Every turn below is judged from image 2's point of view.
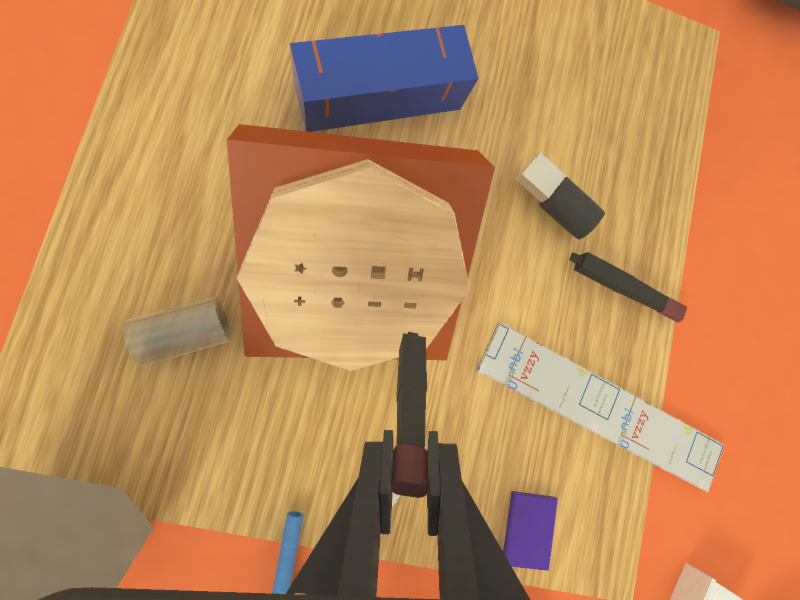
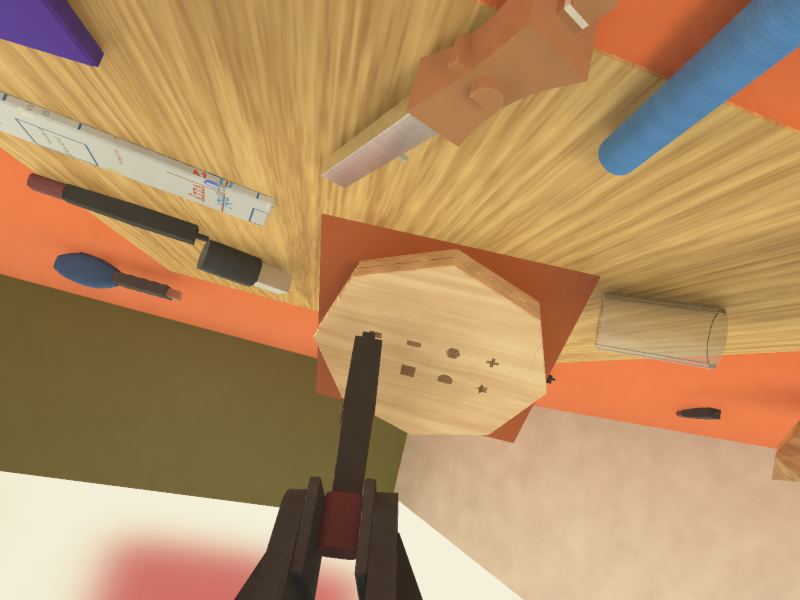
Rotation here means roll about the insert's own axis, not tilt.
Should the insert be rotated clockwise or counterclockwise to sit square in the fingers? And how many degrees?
11° counterclockwise
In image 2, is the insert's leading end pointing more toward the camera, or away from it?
Away
